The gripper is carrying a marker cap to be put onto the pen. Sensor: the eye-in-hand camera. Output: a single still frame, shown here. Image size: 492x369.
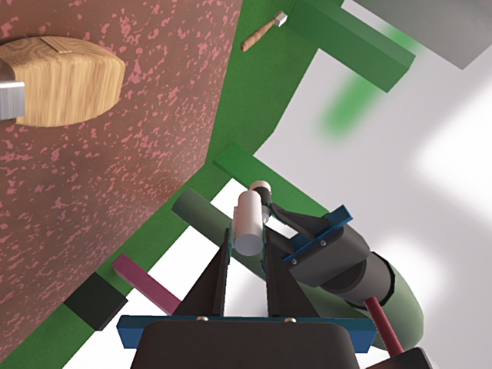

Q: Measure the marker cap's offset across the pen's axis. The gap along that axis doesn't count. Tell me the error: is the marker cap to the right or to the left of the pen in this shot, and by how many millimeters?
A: To the left, 9.5 millimeters
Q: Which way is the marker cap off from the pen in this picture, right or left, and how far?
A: Left, 9.5 mm
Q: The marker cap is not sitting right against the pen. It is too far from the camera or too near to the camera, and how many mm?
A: Too near to the camera, by 25.0 mm.
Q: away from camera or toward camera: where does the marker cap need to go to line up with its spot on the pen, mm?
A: away from camera, 25.0 mm
